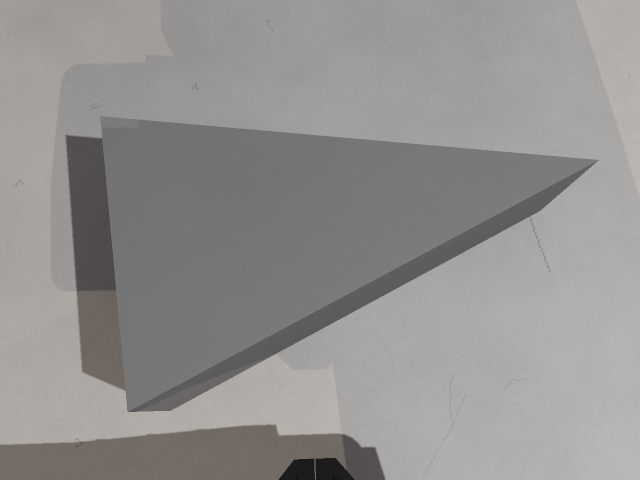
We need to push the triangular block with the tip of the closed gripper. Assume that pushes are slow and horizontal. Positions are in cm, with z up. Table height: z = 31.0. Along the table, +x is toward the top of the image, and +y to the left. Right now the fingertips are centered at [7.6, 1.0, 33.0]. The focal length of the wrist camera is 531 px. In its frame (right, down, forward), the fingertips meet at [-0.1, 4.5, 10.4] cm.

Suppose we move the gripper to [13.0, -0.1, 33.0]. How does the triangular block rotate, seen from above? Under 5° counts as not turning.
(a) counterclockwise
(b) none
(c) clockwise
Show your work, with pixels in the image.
The push goes from [315, 468] to [361, 208].
In the image, it goes mostly up.
The center of mass is at [285, 241]. Projected to the push's height, it's at [284, 236].
The push's line passes right of the center of mass.
Pushing up, right of the center of mass, turns it counterclockwise.
Answer: a

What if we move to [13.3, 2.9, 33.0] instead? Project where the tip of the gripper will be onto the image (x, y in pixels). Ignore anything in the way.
[231, 197]

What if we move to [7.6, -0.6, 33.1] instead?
[396, 469]
